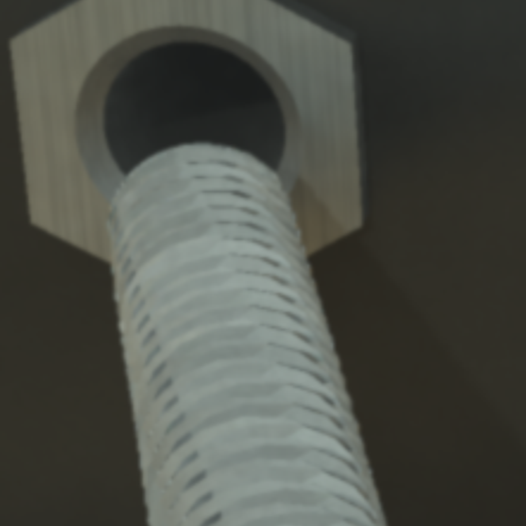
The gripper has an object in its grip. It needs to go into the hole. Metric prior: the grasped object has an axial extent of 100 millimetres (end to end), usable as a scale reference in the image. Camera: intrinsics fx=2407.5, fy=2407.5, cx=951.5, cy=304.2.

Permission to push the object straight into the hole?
No. Tilt the object's tail end 17° to the left and 8° toward the top of the picture, pivoting on its tip. Move the object 3 mm to the left and 5 mm toward the top of the picture. Then guide it straight in.
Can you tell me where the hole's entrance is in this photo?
(189, 134)
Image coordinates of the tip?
(199, 221)
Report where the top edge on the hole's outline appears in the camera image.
(179, 47)
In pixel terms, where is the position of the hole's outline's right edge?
(281, 132)
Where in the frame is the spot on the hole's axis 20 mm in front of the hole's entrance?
(134, 206)
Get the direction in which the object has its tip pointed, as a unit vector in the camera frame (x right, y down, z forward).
[-0.35, -0.46, 0.81]
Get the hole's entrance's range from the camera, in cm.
23.2 cm
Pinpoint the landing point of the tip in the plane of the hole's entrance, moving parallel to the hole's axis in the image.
(226, 182)
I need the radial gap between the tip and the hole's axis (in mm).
5
